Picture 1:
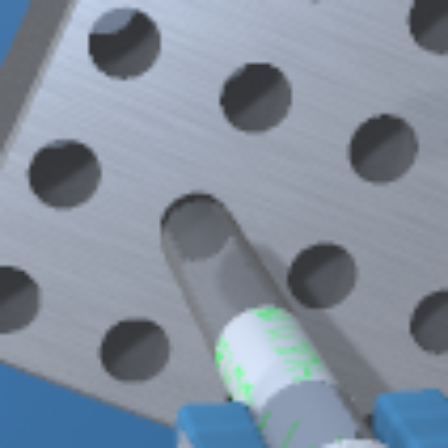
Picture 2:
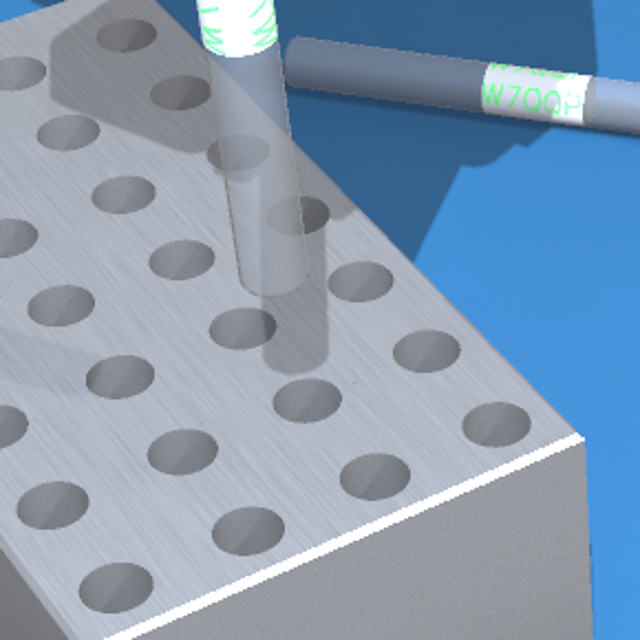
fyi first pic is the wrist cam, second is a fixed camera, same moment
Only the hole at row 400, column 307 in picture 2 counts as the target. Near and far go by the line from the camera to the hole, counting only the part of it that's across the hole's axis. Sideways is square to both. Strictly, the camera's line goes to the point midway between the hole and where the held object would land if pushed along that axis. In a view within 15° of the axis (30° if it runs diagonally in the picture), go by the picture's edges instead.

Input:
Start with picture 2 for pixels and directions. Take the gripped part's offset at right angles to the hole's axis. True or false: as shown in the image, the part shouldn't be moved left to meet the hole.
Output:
True

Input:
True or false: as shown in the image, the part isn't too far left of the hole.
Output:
False

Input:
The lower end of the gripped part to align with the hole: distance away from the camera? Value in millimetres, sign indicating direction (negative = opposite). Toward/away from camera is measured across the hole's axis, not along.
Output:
10.0

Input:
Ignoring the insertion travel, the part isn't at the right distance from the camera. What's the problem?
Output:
It's too close to the camera.

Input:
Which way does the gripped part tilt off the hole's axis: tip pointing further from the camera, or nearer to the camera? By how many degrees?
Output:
nearer, 2°

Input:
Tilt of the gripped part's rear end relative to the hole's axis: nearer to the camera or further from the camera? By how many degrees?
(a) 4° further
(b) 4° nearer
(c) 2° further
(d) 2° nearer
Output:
c
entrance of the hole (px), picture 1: [195, 227]
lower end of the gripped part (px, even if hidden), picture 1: [198, 236]
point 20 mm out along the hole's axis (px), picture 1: [211, 261]
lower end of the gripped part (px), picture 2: [275, 278]
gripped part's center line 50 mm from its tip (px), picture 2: [239, 30]
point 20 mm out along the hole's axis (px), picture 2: [297, 315]
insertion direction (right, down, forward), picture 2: [-0.02, 0.75, 0.66]
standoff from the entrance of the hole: 36.4 mm
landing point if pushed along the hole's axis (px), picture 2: [294, 438]
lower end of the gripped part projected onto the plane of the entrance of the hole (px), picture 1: [171, 175]

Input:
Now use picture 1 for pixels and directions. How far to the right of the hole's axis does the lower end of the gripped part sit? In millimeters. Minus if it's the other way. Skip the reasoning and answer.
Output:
-0.1

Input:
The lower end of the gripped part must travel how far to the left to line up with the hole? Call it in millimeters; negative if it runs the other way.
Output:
-0.1
